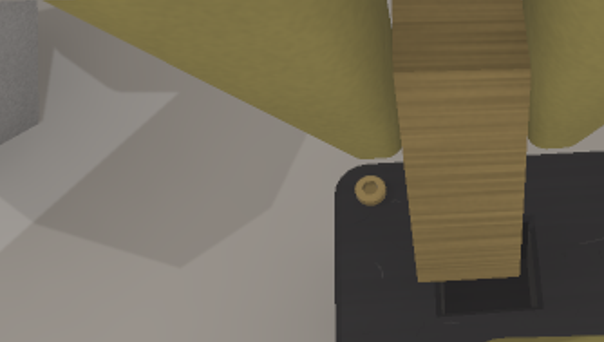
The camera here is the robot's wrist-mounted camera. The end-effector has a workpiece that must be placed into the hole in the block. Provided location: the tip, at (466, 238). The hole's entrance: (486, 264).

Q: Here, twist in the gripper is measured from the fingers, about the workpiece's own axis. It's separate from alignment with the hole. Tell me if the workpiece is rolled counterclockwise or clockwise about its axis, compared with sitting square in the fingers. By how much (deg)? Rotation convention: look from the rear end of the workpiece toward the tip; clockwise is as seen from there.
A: 0°

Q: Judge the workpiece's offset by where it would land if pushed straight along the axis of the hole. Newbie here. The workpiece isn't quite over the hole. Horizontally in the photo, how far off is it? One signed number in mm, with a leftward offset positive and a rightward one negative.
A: +3 mm

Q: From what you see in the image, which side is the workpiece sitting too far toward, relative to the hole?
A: The left

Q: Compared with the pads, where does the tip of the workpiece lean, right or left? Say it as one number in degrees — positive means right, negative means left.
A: -2

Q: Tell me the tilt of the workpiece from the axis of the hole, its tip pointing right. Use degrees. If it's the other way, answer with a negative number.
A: -1

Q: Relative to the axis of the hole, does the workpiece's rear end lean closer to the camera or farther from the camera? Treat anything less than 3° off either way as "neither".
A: Farther

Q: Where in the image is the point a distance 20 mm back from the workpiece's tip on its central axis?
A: (463, 140)

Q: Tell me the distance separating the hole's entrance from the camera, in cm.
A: 12.8 cm

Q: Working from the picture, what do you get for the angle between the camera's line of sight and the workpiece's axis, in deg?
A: 35

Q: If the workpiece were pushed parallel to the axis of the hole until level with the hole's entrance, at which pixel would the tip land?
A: (467, 261)

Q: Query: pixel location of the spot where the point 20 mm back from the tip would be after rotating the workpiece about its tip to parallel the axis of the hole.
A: (460, 163)

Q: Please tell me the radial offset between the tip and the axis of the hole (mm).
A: 3
